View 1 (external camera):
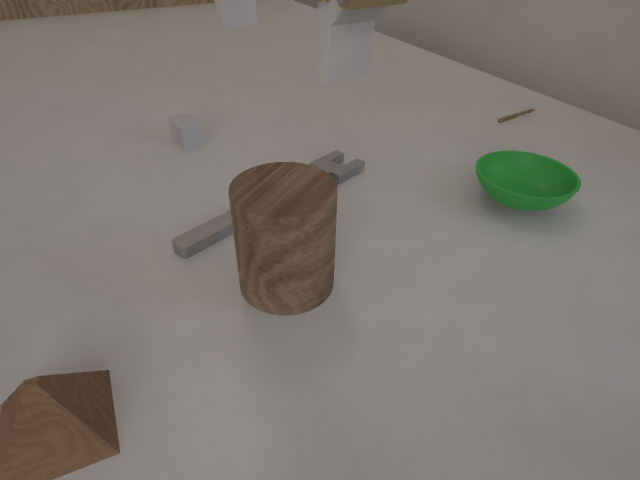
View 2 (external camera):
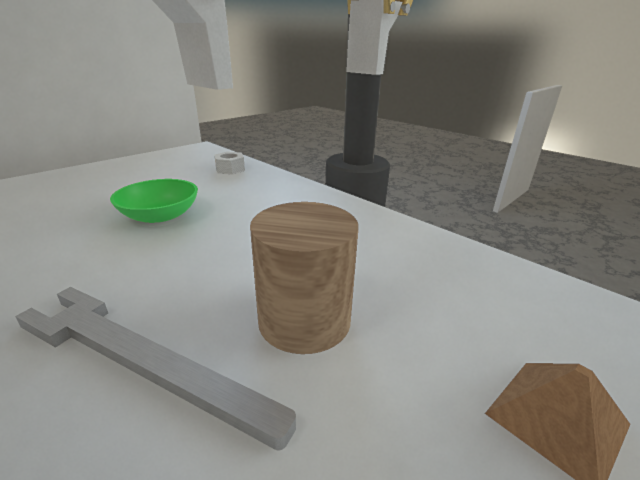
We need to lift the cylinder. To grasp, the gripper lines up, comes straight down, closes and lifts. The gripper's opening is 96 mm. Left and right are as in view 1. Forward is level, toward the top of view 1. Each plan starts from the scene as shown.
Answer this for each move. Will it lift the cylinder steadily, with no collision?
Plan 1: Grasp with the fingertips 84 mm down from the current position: Yes
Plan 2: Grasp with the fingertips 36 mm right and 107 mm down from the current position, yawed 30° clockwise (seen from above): No
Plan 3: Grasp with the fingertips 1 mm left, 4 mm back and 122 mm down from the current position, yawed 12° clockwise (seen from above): Yes
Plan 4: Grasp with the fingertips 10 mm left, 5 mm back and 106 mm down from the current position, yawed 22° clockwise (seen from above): Yes
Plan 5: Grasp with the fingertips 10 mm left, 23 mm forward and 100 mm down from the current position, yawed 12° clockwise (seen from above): No
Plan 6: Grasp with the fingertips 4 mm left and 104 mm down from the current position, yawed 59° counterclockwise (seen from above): Yes
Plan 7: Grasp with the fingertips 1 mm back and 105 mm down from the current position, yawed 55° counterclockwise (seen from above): Yes
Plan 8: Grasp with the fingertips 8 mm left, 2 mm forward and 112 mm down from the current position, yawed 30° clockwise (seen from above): Yes
